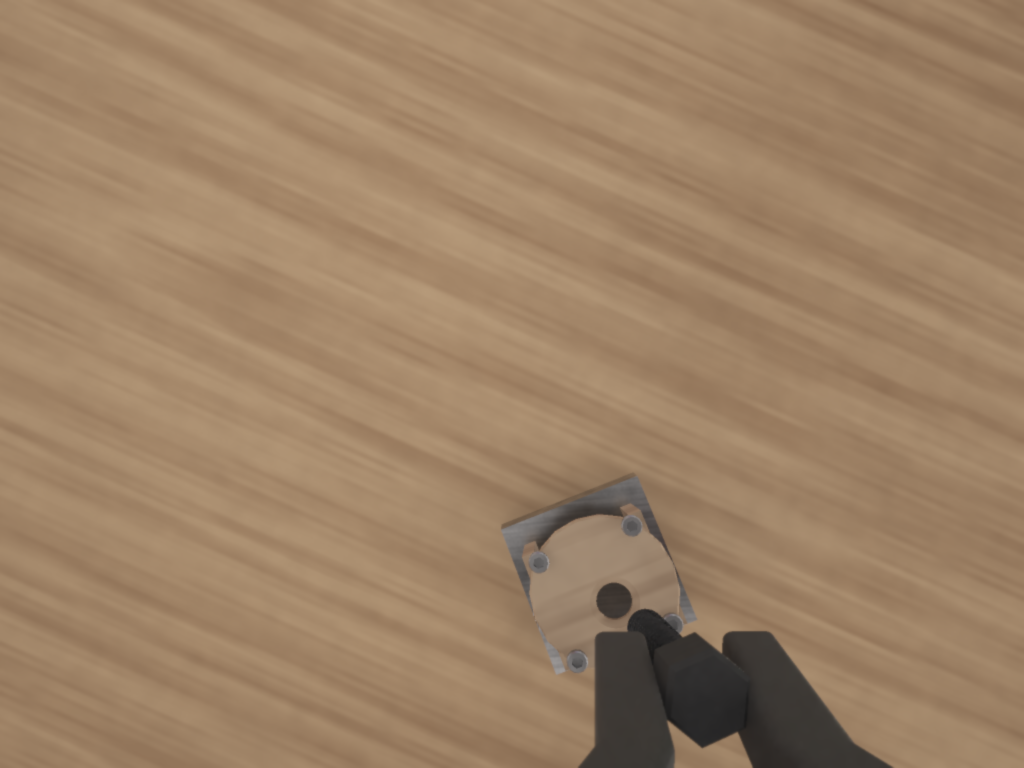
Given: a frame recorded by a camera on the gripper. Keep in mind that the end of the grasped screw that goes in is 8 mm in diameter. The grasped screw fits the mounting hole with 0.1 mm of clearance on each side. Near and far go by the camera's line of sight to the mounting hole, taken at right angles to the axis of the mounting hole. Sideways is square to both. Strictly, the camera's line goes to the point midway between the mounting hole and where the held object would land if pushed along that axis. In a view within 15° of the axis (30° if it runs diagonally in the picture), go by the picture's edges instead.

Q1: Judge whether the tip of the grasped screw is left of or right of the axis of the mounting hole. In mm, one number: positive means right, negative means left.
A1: 3.5
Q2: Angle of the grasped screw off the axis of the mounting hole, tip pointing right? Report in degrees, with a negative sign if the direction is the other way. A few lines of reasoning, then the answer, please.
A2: Tip at (645, 627)
30 mm back along its center line: (700, 689)
If it were straight, that would be at (679, 691)
The difference has a component of 20.0 px right
At about 6.53 px/mm, that's 20.0 / 6.53 = 3.1 mm
Its rear end leans asin(3.1 / 30) = 6° that way, so its tip points left
So: -6
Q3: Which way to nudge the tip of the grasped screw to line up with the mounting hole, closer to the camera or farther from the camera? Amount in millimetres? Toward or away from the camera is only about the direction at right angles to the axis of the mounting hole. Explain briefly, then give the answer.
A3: Tip at (645, 627), mounting hole at (614, 602)
Gap along the axis ≈ 10.2 mm
Pushed straight in, it lands at (637, 612)
Its miss has a component of 19.1 px farther from the camera
Scale that way ≈ 4.66 px/mm
Offset = 19.1 / 4.66 = 4.1 mm
So: 4.1 mm closer
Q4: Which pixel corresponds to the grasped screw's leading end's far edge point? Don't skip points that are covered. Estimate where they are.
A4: (653, 645)
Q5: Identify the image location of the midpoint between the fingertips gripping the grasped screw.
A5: (683, 665)
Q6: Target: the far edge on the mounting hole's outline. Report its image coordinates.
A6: (623, 619)
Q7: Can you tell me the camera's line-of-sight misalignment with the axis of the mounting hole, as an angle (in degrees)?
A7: 16
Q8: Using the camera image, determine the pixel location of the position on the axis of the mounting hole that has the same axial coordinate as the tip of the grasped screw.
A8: (620, 616)
